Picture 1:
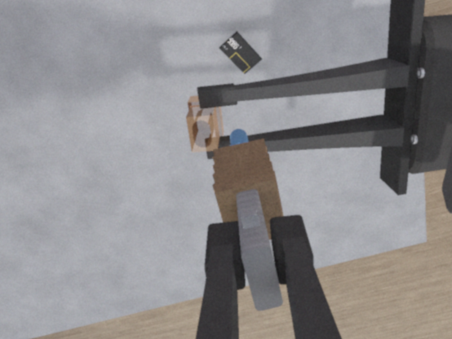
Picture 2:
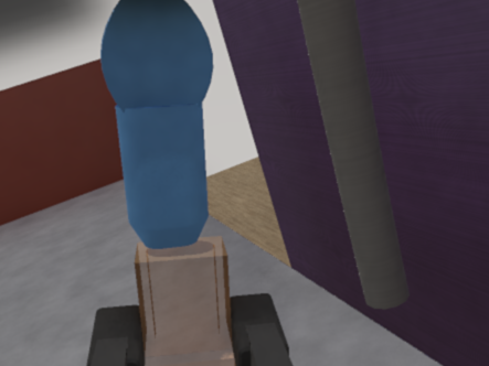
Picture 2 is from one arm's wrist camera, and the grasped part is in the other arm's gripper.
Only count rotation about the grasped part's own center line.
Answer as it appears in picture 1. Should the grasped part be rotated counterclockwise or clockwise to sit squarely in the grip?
Clockwise
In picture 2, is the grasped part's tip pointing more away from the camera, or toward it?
Away
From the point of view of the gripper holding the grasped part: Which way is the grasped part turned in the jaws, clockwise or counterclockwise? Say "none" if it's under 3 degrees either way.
Counterclockwise
